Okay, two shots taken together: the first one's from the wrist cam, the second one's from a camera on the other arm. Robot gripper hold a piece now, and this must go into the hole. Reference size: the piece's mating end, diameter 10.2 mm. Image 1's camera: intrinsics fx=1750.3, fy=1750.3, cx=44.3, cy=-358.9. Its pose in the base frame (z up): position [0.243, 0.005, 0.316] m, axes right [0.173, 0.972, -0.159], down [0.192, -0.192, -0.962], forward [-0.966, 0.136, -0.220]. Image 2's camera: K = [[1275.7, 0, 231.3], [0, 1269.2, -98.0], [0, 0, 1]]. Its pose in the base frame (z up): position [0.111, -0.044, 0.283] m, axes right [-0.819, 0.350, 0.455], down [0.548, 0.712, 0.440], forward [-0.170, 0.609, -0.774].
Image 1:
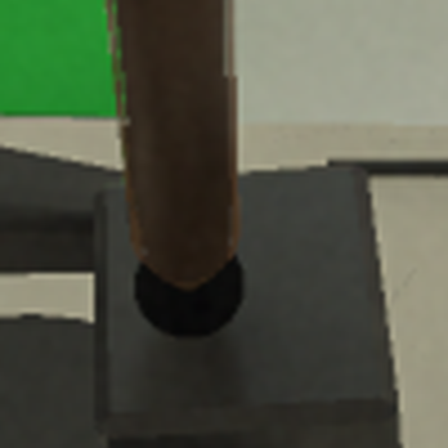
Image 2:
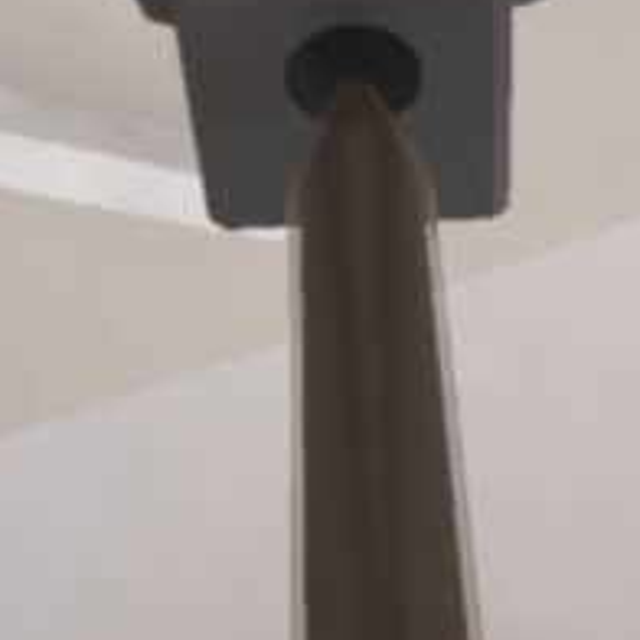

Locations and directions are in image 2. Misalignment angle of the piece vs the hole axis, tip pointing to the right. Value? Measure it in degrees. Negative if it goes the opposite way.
0
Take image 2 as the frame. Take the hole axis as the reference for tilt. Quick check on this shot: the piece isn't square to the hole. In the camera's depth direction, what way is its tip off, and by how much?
Toward the camera, 5°
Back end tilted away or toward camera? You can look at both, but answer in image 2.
away
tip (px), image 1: (187, 277)
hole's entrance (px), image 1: (189, 284)
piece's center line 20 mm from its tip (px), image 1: (180, 168)
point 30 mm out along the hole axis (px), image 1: (150, 118)
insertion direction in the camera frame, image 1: [0.17, 0.72, 0.67]
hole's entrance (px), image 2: (353, 77)
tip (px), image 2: (355, 88)
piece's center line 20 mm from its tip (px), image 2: (368, 317)
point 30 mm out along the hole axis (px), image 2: (371, 424)
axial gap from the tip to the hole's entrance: 1.3 mm
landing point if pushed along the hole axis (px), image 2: (354, 77)
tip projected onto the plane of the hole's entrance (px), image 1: (188, 283)
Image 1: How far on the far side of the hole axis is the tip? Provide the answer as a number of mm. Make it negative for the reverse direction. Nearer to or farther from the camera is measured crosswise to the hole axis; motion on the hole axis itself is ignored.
0.1
